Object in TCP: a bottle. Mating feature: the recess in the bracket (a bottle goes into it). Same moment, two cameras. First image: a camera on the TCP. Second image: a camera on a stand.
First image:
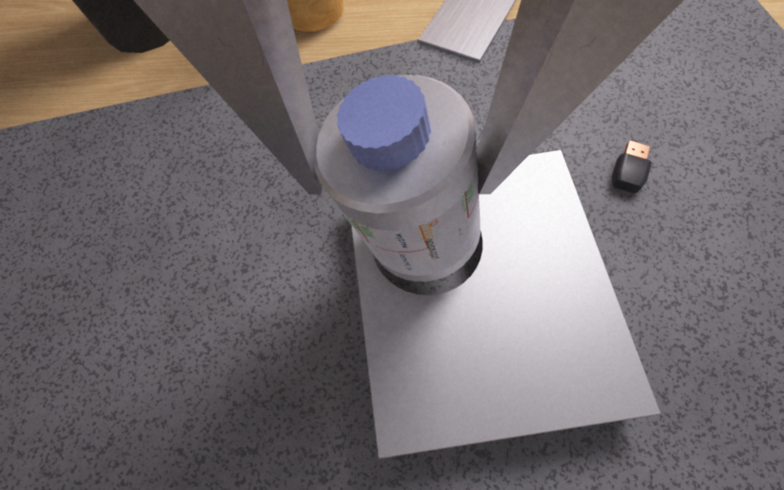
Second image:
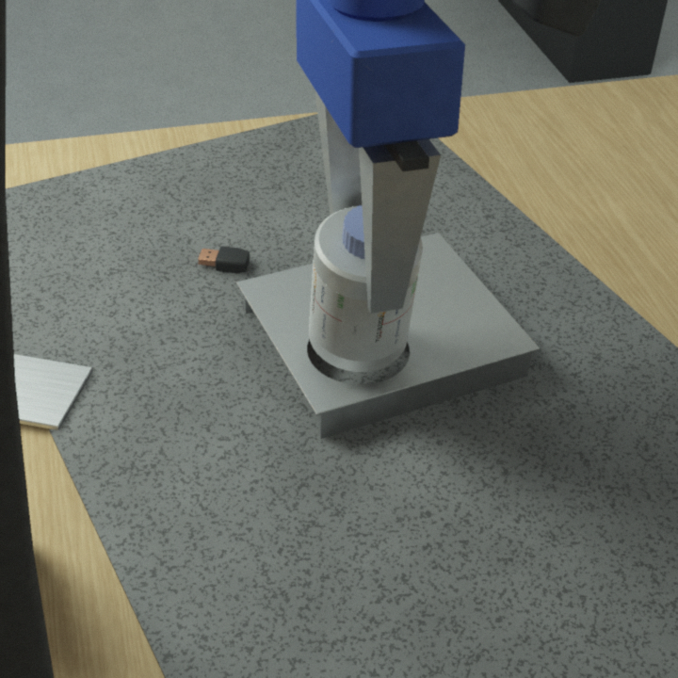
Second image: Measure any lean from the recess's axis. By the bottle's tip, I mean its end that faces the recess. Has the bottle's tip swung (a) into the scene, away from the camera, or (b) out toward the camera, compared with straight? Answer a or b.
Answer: a
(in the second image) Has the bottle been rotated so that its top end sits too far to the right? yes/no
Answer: yes
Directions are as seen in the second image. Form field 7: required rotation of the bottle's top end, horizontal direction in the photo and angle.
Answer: Left, 3°
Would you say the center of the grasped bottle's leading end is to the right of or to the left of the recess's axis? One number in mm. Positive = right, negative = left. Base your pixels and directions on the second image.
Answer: -1
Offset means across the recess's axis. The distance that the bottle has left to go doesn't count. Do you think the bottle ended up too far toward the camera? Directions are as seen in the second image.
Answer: Yes
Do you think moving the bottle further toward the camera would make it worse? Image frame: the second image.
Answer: Yes
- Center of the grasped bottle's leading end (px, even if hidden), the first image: [424, 229]
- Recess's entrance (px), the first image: [426, 241]
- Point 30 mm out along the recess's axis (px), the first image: [427, 215]
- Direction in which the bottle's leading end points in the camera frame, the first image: [0.23, 0.38, 0.90]
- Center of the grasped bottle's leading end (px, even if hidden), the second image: [357, 335]
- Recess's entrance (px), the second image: [358, 349]
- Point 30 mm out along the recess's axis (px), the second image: [360, 308]
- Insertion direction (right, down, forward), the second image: [-0.03, 0.76, 0.65]
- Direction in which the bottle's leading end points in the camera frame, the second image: [-0.07, 0.65, 0.76]
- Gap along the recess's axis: 12 mm
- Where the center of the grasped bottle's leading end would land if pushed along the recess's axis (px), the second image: [357, 351]
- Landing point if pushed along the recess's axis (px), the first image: [424, 239]
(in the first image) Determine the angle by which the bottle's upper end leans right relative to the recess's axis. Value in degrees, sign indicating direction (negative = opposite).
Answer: -10
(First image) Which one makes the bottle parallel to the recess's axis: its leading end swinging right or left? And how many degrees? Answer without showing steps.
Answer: Left, 10°
